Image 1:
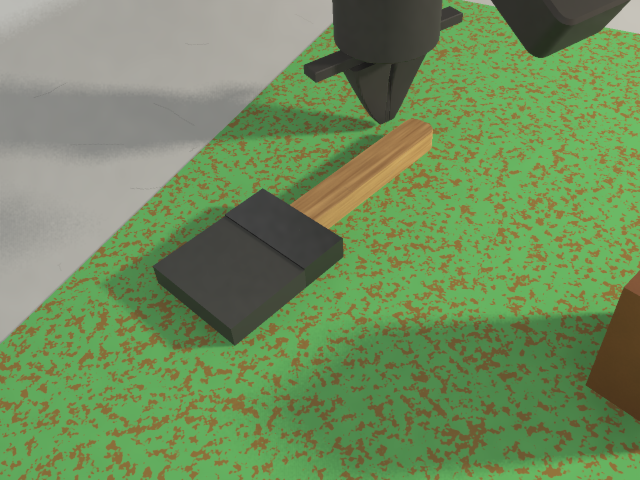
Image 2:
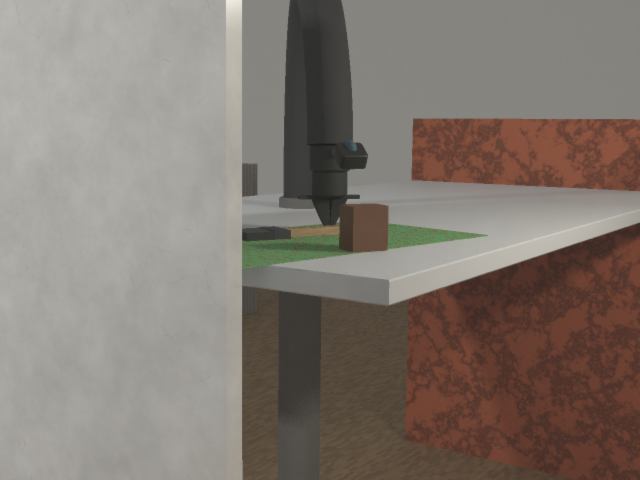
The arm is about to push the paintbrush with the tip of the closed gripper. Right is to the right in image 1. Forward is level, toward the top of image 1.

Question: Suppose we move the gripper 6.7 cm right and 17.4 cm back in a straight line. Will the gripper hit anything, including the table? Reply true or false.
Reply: true
